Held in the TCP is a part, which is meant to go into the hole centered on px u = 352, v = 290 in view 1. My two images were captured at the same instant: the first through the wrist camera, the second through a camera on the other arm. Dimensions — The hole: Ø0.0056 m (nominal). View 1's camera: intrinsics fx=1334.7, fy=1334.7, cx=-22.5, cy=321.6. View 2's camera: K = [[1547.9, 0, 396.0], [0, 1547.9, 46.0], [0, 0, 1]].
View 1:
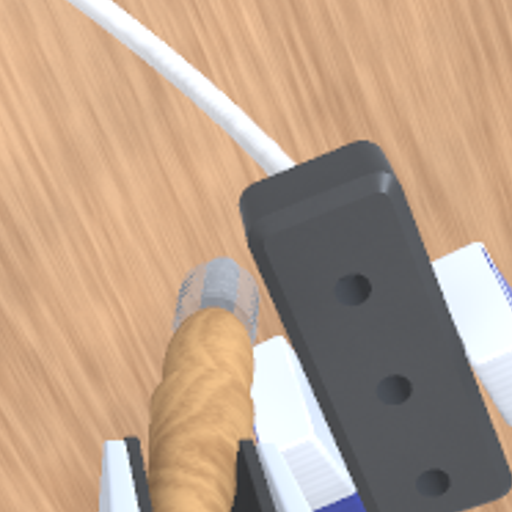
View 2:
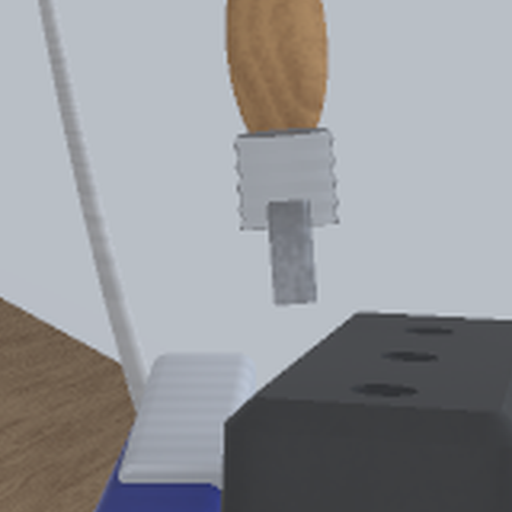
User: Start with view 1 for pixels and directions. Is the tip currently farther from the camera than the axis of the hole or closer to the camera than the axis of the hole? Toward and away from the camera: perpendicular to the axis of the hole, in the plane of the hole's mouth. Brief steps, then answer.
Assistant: View 1: tip at (222, 270), hole at (352, 290)
View 2: tip at (295, 303), hole at (428, 331)
Let g be the gap along the axis, d the offset away from view 1's camera, and s the offset to the right in view 1
s ≈ -18.0 mm
In view 1 it looks -9.4 mm out along the axis: 0.47 g + 0.88 d + 0.08 s = -9.4
In view 2 it looks 2.5 mm out along the axis: 0.99 g - 0.12 d - 0.03 s = 2.5
Solving: g = 0.8 mm, d = -9.5 mm
Answer: Closer
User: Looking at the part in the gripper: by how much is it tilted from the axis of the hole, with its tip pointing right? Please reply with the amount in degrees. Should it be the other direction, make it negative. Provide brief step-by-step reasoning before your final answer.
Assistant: Tip at (222, 270)
50 mm back along its center line: (196, 447)
If it were straight, that would be at (256, 450)
The difference has a component of 56.5 px left
At about 8.34 px/mm, that's 56.5 / 8.34 = 6.8 mm
Its back end leans asin(6.8 / 50) = 8° that way, so its tip points right
Answer: 8
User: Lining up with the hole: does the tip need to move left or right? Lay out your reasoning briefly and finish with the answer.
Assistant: Tip at (222, 270), hole at (352, 290)
Gap along the axis ≈ 0.8 mm
Pushed straight in, it lands at (222, 268)
Its miss has a component of 119.6 px left
Scale that way ≈ 6.66 px/mm
Offset = 119.6 / 6.66 = 18.0 mm
Answer: Right
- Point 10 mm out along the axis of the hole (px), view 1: (364, 320)
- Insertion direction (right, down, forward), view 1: [0.08, -0.47, 0.88]
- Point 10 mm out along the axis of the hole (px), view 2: (432, 237)
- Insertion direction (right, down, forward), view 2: [-0.04, 1.00, -0.05]
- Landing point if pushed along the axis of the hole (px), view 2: (295, 310)
